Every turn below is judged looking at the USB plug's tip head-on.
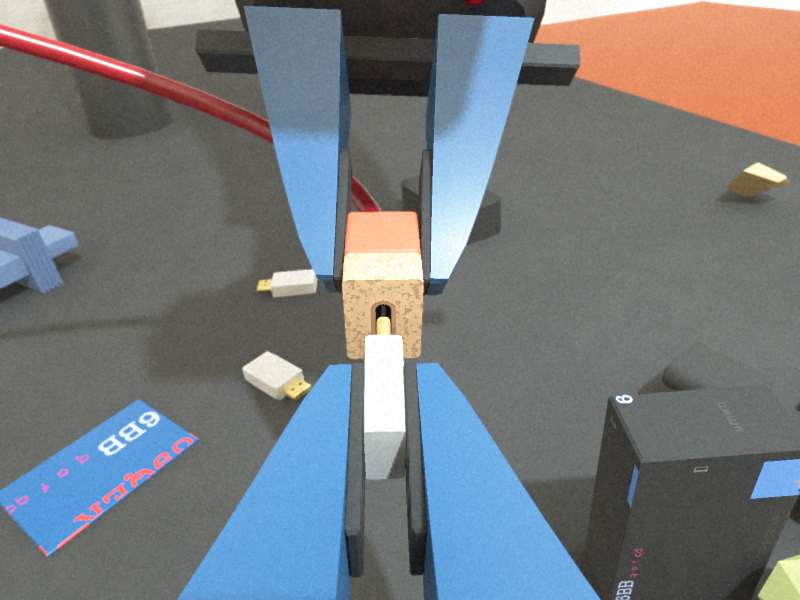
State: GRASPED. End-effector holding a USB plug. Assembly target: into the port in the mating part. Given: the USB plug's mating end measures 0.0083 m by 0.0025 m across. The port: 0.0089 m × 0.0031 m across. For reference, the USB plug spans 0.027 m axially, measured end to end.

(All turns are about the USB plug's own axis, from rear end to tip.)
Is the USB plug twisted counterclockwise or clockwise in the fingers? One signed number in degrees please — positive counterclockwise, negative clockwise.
0
